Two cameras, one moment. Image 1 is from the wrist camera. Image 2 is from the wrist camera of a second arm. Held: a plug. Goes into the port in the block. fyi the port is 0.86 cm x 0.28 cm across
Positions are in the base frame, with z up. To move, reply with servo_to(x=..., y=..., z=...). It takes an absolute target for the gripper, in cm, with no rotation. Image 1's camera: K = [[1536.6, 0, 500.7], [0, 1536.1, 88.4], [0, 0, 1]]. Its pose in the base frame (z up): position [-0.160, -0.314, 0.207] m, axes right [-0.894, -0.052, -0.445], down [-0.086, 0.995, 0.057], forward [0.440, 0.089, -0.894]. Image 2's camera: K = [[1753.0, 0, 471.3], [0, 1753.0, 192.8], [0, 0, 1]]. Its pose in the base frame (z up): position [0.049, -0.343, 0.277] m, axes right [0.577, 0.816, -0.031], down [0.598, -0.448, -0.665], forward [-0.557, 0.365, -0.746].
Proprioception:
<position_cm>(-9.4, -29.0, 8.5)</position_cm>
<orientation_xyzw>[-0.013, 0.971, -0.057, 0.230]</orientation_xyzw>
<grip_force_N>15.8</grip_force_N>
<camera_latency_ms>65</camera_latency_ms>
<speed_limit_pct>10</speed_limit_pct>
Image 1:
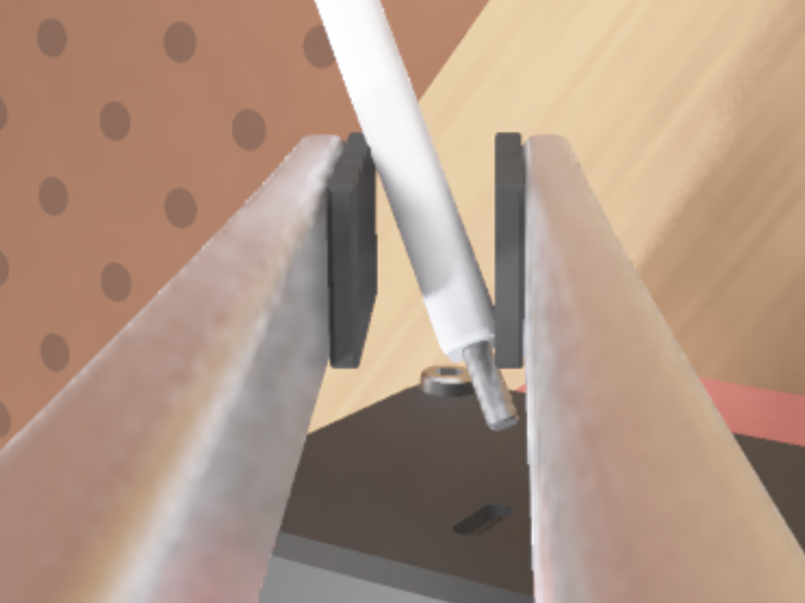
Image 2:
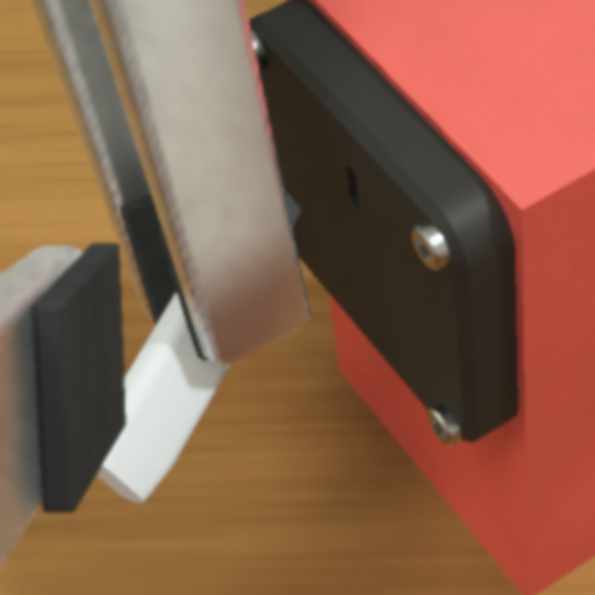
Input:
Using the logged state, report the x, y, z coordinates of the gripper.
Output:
(-9.4, -29.0, 8.5)

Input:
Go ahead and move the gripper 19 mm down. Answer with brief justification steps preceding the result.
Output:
Now at (-9.4, -29.0, 8.5)
Move by (0.0, 0.0, -1.9)
x: -9.4 + 0.0 = -9.4
y: -29.0 + 0.0 = -29.0
z: 8.5 - 1.9 = 6.6
So: servo_to(x=-9.4, y=-29.0, z=6.6)
